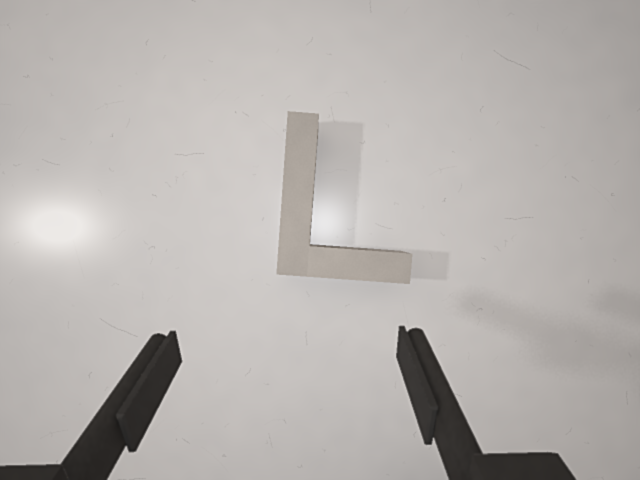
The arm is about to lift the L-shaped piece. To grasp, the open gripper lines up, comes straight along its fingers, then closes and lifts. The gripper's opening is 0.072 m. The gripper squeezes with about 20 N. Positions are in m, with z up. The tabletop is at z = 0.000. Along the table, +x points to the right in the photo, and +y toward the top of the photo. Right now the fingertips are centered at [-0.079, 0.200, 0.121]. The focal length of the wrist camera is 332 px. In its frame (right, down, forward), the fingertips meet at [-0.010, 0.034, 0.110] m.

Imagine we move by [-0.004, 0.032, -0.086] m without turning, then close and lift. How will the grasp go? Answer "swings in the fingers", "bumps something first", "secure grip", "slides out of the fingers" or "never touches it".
never touches it

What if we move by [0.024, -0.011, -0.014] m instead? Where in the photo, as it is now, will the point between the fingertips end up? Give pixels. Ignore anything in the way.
[356, 359]

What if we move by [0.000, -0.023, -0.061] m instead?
[298, 346]

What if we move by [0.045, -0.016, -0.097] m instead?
[374, 315]

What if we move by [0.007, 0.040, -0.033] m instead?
[311, 223]
